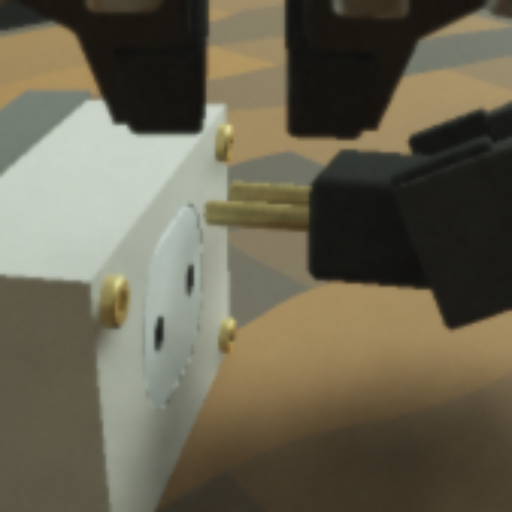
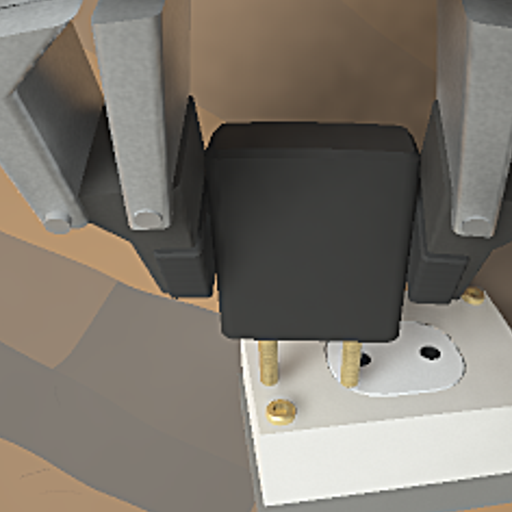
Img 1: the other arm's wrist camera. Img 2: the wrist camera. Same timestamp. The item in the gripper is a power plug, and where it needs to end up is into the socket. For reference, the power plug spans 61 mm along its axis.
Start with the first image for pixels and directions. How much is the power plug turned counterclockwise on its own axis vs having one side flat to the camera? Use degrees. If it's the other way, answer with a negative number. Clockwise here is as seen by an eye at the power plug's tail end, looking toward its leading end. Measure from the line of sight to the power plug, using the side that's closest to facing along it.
11
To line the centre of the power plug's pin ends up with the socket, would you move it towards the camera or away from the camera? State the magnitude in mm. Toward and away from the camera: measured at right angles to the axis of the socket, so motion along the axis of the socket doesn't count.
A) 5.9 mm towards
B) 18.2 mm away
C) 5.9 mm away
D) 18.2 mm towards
D
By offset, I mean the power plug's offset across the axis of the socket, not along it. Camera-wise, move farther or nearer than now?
Nearer
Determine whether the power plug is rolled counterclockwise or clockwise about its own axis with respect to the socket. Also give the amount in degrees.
clockwise, 11°
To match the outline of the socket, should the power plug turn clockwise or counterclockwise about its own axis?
counterclockwise
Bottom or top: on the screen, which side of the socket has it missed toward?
top
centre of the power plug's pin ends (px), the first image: x=218, y=202
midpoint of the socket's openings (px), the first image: x=175, y=305
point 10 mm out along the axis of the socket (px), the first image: x=235, y=311
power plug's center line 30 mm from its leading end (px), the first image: x=388, y=214
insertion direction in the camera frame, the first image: [-0.97, -0.12, 0.22]
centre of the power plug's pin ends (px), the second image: x=309, y=382
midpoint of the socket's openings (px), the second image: x=395, y=355
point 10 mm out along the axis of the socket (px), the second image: x=399, y=324
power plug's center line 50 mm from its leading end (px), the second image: x=312, y=189
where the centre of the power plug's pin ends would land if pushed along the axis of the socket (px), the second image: x=309, y=387
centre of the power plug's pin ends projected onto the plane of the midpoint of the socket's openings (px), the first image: x=209, y=201
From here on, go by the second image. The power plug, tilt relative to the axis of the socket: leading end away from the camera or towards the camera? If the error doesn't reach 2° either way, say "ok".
ok
